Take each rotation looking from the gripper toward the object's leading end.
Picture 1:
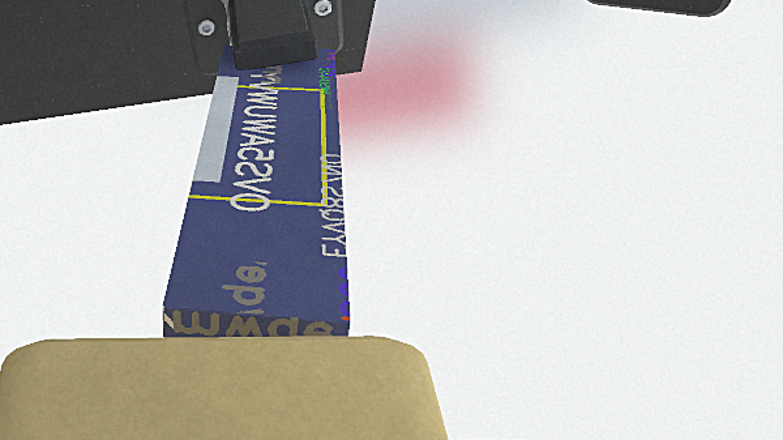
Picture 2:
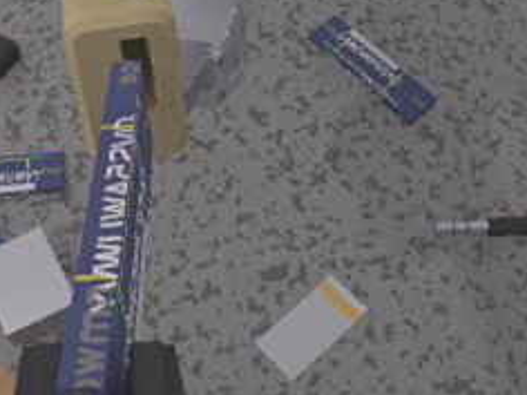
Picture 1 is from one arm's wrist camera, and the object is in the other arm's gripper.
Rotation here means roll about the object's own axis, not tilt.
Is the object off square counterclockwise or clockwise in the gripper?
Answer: counterclockwise
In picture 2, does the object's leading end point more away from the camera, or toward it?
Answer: away
